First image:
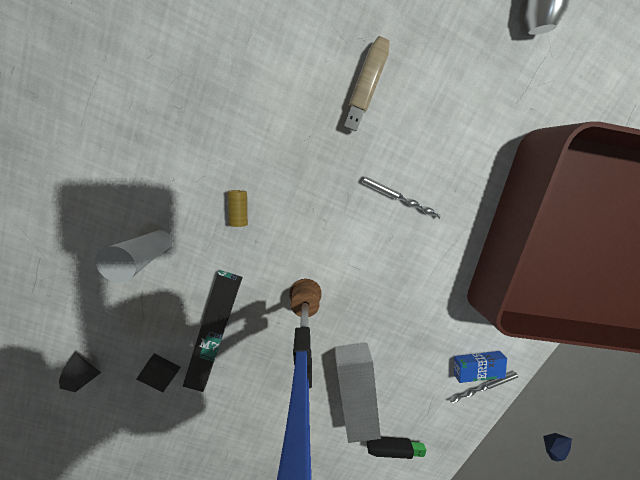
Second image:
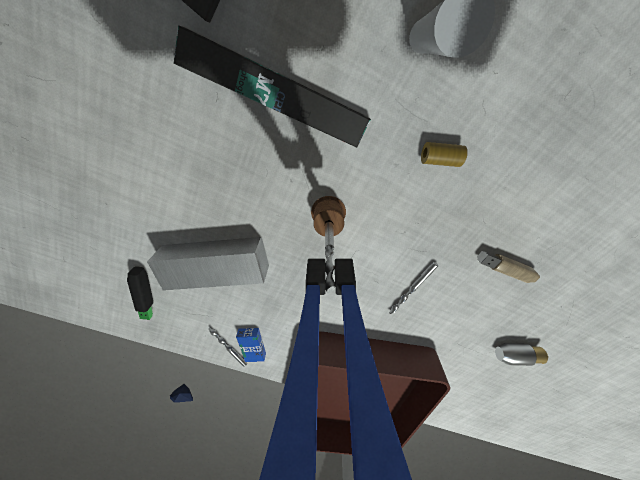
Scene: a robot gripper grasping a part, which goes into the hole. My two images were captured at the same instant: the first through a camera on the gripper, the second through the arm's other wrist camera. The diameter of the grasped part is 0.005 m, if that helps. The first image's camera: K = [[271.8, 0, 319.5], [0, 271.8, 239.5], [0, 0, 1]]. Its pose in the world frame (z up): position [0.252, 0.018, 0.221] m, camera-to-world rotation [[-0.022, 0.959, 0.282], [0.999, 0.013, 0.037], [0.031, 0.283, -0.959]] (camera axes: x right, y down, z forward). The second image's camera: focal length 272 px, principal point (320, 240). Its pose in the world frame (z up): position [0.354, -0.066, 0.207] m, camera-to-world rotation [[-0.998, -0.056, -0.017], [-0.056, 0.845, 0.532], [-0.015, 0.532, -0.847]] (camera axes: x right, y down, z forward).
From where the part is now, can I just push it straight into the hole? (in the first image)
Yes. It's lined up and straight, so guide it straight in.
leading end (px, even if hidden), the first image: (305, 305)
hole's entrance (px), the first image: (305, 305)
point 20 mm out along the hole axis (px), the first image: (304, 322)
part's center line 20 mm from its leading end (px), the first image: (304, 323)
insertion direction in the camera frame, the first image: [-0.03, -0.28, 0.96]
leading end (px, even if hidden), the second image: (329, 225)
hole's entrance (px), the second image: (328, 224)
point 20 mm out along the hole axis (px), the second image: (329, 241)
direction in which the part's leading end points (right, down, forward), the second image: [0.02, -0.53, 0.85]
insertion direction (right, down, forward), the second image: [0.02, -0.53, 0.85]
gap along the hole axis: 1.2 mm
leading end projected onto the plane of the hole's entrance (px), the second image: (329, 224)
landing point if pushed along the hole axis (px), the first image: (305, 305)
